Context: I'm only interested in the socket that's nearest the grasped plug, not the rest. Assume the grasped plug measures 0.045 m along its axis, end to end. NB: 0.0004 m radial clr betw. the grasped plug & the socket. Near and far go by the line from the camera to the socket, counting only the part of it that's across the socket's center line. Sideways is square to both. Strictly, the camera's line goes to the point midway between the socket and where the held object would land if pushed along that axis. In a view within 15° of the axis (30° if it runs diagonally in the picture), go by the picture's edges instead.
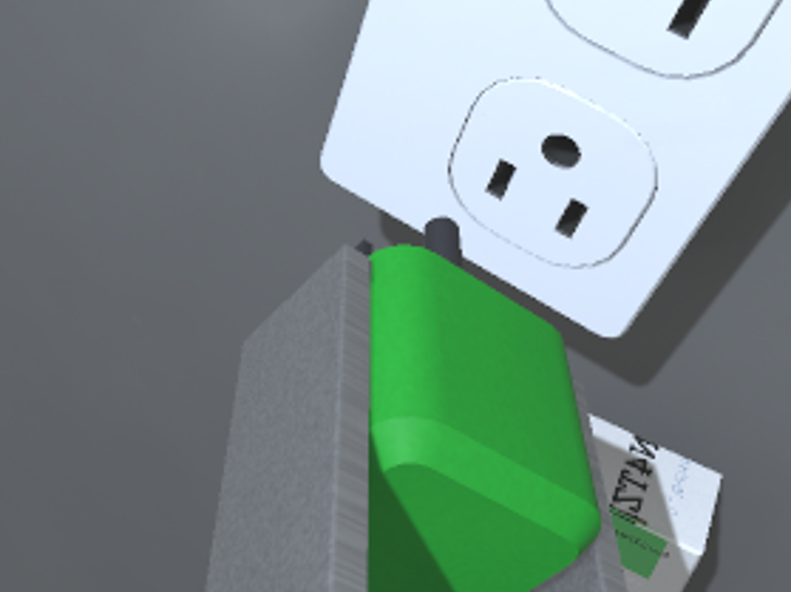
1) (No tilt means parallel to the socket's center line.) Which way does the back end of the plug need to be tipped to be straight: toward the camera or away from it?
The back end needs to be tipped away from the camera.
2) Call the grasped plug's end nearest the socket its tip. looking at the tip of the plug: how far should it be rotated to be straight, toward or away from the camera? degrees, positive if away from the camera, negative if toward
-10°
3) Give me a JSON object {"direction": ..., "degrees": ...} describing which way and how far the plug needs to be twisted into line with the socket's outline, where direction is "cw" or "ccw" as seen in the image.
{"direction": "ccw", "degrees": 22}
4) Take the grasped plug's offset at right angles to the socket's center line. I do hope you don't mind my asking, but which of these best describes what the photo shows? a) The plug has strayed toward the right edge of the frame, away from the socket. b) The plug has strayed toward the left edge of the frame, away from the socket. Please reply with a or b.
b
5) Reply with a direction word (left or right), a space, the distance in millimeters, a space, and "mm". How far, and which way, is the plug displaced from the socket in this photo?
left 10.5 mm
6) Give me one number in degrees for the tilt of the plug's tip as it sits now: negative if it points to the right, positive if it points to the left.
+25°
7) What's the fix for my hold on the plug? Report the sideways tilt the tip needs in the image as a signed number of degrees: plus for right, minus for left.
25°
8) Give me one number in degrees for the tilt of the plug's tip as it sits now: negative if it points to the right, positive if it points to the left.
+25°
